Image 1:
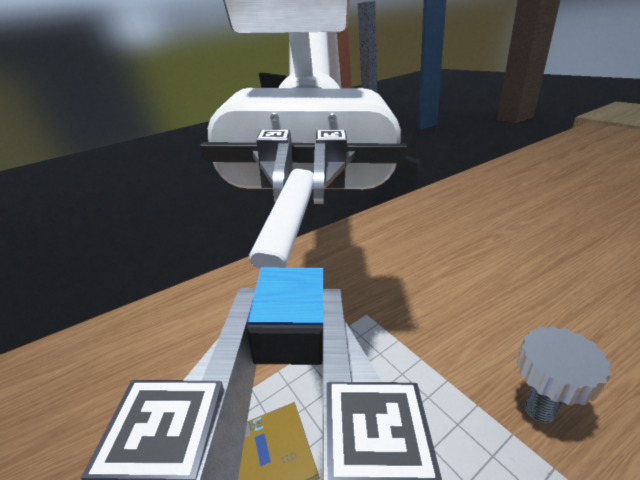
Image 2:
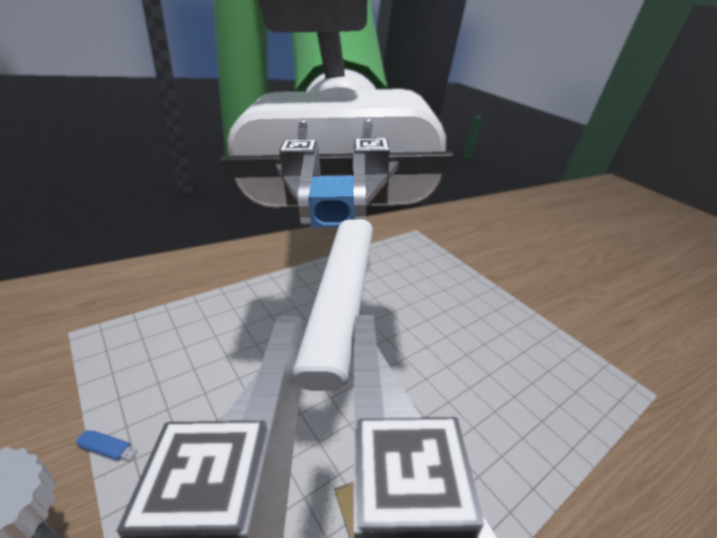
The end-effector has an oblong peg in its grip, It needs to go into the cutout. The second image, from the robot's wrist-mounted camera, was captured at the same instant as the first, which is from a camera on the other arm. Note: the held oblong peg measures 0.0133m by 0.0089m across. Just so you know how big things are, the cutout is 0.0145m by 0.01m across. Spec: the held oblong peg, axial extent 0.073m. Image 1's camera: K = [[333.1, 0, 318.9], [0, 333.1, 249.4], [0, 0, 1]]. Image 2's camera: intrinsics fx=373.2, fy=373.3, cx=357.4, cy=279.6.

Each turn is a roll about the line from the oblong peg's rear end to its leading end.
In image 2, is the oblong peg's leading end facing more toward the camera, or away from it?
Away

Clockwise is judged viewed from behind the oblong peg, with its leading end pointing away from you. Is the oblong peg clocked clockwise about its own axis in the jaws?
No

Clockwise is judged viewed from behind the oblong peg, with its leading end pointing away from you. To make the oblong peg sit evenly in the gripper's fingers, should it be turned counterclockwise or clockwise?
Clockwise

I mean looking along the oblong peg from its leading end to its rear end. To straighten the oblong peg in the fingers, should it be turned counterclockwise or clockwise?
Counterclockwise

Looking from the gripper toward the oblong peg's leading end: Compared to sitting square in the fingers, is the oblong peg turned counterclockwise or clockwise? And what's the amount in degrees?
7 deg counterclockwise
